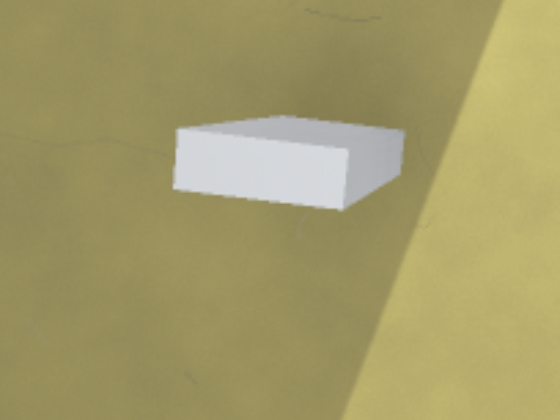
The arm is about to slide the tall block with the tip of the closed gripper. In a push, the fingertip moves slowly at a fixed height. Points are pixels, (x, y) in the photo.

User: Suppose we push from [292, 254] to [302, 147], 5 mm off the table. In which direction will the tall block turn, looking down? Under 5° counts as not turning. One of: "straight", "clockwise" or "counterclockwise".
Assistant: clockwise

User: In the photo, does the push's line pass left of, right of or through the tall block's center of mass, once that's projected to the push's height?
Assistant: Left of it

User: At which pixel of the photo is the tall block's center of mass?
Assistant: [307, 155]

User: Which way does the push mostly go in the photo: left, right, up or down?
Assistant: up
